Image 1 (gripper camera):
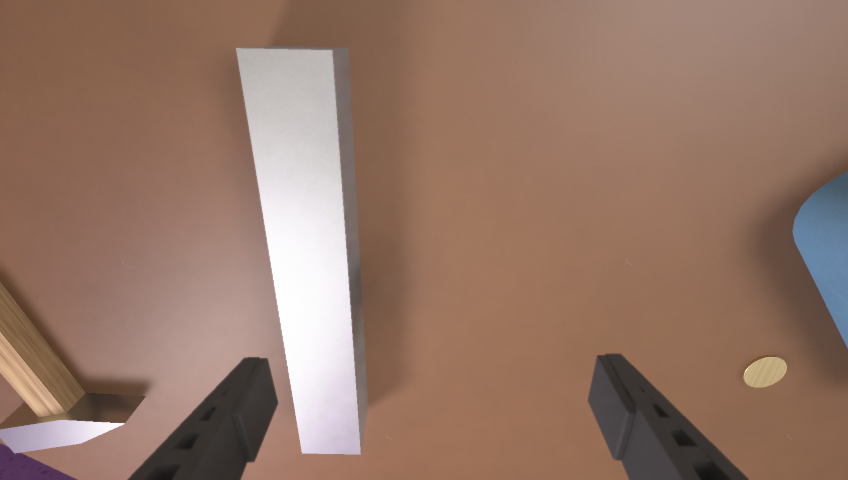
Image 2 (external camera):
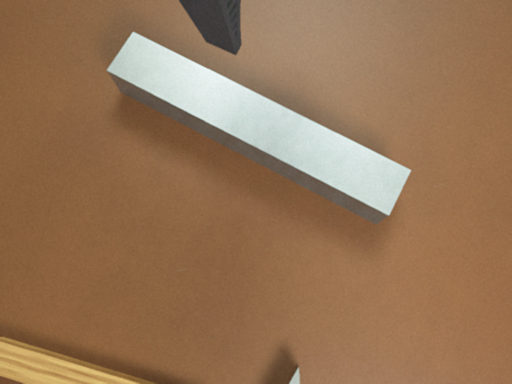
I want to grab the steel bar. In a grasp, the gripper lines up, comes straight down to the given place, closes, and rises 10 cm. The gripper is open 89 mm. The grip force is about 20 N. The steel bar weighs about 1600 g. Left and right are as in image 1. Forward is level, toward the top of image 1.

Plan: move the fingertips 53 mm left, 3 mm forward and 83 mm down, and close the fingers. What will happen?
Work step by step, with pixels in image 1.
Open fingertips: (217, 239) and (411, 237)
Their height above the table: 16 mm
Way in: clear.
The fingers overlap it by 16 mm from their tips.
Width at the pads: 32 mm
Once gripped, the pads press on it head-on.
Weight: about 1600 g
Center of mass: (321, 281), 23 mm horizontally from the middle of where it's gripped
That's more twist than the pads can resist.
Answer: It swings in the fingers, since they grip too far from its center of mass.

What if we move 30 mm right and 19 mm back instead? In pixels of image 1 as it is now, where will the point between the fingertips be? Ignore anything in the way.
(533, 426)

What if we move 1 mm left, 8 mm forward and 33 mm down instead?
(426, 291)

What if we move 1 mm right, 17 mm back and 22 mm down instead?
(433, 369)

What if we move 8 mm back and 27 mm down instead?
(430, 337)
